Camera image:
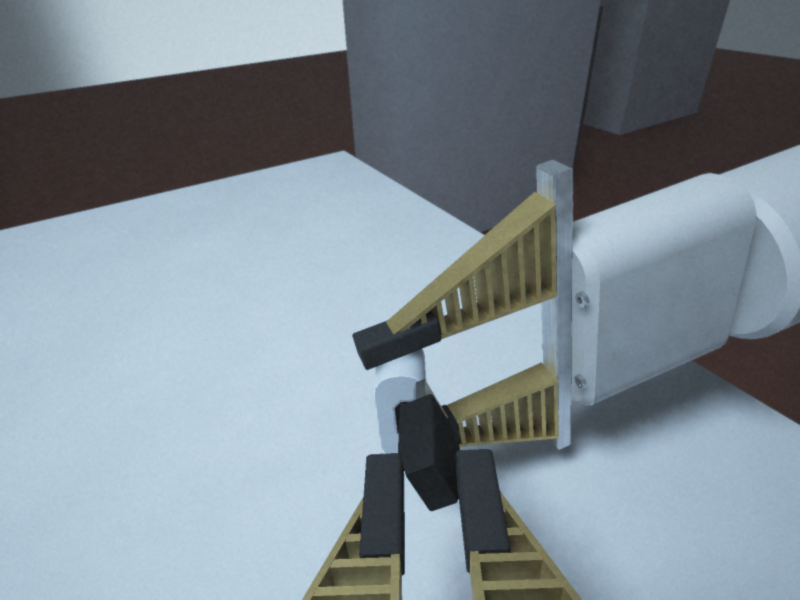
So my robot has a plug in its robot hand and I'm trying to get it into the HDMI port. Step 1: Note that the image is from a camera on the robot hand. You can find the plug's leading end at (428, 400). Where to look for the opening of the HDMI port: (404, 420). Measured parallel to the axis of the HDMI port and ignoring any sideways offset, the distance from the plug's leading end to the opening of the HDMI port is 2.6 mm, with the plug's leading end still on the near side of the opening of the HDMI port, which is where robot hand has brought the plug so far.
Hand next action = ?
Swing the plug's rear end 7 degrees farther from the camera, pivoting on its tip. Roll it 24 degrees clockwise, as seen from its rear end. Move the plug 7.0 mm left and 10.1 mm farther from the camera. Then push it straight in.
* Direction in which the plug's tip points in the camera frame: [0.03, -0.44, 0.90]
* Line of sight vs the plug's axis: 38 degrees
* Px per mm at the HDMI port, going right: 3.5
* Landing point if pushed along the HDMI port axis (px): (428, 393)
